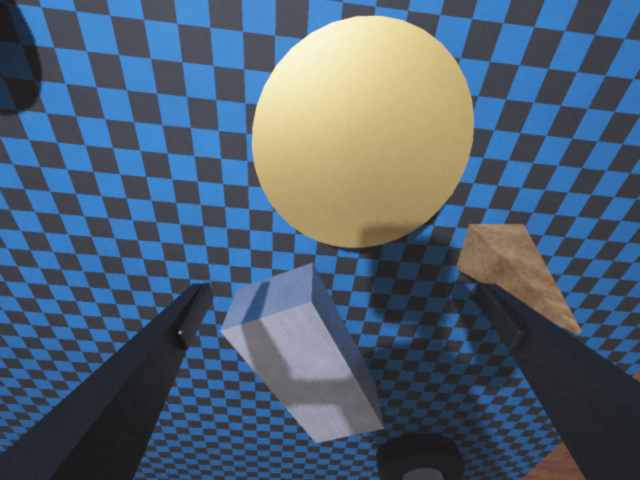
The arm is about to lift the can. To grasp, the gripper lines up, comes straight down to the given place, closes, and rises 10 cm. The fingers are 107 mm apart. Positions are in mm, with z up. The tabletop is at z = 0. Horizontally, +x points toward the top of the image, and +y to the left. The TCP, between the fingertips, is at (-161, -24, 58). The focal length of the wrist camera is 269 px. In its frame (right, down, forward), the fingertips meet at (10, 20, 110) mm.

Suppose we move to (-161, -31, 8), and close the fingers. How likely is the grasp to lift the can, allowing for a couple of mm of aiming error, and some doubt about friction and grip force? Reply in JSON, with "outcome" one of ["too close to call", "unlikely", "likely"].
{"outcome": "unlikely"}
